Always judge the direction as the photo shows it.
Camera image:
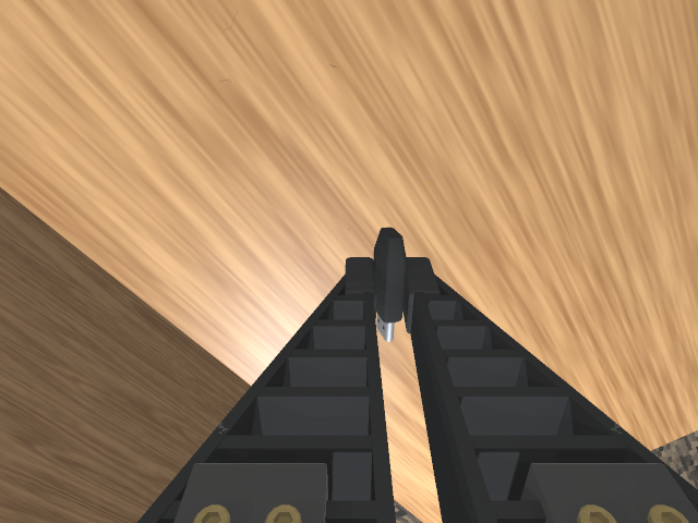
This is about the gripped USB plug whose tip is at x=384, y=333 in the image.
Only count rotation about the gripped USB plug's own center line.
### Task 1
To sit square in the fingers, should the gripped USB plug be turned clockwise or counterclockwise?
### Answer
clockwise
